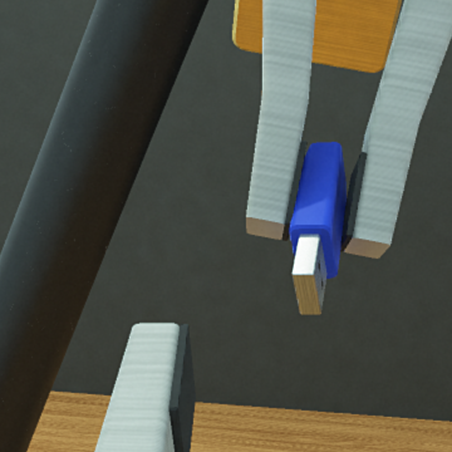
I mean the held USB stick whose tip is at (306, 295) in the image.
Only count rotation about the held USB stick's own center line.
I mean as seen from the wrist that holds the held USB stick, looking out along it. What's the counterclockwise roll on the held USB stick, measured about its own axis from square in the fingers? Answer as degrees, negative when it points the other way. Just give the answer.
-17
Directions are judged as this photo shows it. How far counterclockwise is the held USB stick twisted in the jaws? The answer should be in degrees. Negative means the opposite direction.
17
